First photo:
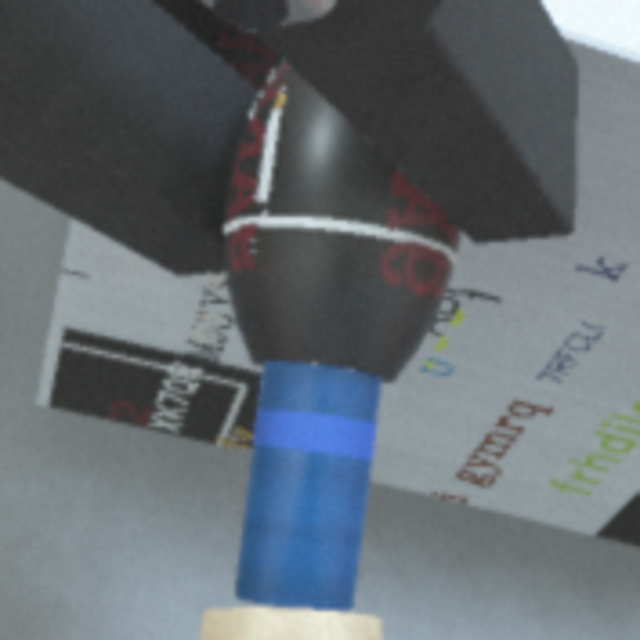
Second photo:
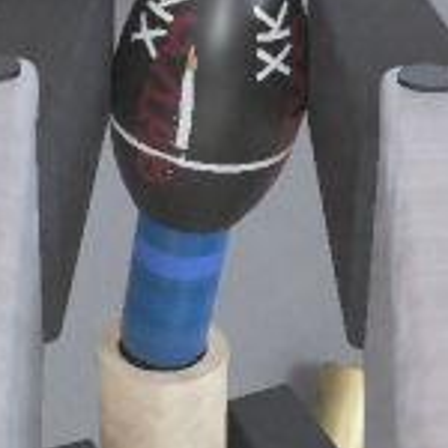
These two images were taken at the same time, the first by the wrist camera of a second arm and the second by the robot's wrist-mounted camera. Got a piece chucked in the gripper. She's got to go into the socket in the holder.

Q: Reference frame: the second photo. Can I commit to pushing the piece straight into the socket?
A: Not yet. Swing the piece's tail end 8° to the left and 5° further from the camera, pivoting on its tip. Then guide it straight in.
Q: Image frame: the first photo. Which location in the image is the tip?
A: (293, 605)
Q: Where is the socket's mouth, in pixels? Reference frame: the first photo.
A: (292, 616)
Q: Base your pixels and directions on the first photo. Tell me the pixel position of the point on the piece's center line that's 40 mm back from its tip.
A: (352, 155)
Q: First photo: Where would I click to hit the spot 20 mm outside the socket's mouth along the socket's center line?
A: (302, 391)
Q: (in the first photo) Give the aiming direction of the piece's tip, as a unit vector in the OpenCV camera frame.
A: [-0.13, 0.99, 0.09]
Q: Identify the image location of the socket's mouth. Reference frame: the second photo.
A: (162, 346)
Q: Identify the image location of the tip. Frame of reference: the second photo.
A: (162, 339)
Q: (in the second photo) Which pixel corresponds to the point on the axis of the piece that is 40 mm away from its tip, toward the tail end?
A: (216, 47)
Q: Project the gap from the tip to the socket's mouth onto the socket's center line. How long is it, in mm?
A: 1 mm
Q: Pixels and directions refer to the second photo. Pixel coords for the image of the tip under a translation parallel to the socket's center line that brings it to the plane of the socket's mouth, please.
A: (162, 345)
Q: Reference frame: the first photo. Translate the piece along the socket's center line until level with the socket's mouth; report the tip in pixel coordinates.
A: (292, 616)
